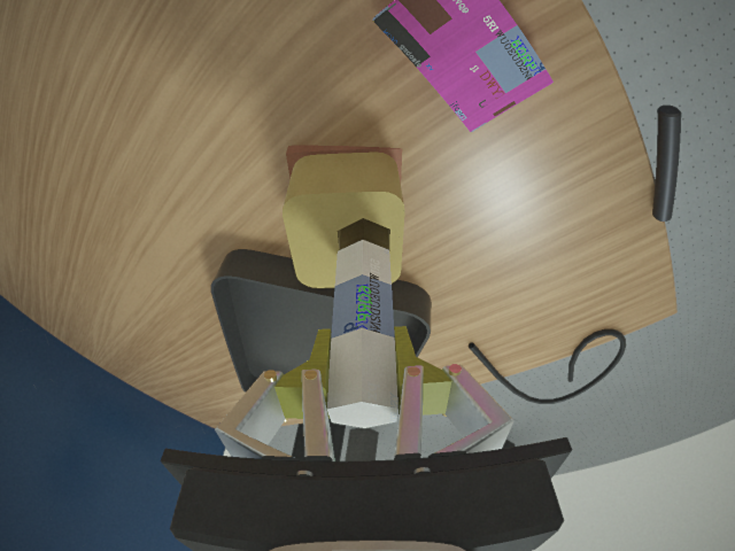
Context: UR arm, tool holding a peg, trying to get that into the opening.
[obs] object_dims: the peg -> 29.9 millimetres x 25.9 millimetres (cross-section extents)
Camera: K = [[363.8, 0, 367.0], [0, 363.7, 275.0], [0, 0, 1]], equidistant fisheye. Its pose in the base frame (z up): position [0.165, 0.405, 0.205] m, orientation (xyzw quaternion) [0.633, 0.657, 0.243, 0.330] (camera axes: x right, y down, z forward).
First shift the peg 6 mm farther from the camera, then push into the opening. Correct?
No. That move goes the wrong way. Move the peg 6 mm closer to the camera. Then slide it straight in.

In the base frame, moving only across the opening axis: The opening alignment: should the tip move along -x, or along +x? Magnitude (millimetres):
6 mm -x

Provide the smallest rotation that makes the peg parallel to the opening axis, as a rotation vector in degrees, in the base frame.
[-1, 0, 0]

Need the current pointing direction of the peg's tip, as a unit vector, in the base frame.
[0.00, -0.13, -0.99]

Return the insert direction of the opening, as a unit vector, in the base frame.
[0.00, -0.15, -0.99]
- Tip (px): (363, 261)
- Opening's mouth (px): (364, 241)
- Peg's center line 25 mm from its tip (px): (363, 299)
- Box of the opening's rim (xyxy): [337, 219, 390, 260]
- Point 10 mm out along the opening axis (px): (364, 254)
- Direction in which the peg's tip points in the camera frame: [0.00, -0.74, 0.67]
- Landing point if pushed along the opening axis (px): (363, 249)
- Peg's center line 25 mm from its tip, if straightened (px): (364, 299)
